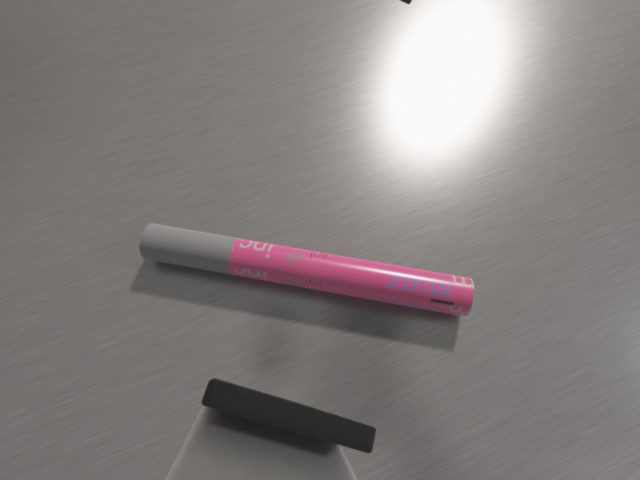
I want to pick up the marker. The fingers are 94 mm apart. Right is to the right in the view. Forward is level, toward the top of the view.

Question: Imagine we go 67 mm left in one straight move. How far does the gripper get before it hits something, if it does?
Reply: All the way
